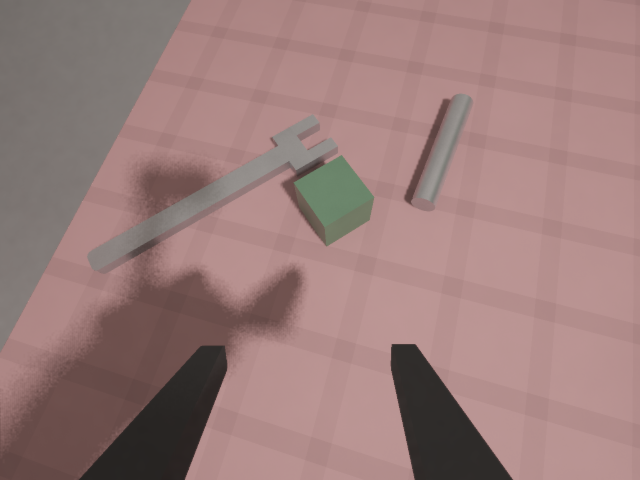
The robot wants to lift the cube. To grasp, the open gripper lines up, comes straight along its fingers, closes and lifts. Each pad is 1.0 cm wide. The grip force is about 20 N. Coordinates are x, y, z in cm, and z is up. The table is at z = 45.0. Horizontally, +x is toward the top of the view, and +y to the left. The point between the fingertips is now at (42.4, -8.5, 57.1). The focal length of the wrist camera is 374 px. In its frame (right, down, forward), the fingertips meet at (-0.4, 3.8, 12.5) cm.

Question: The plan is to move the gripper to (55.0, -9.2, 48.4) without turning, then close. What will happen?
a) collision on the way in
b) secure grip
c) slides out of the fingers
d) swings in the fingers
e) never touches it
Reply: c
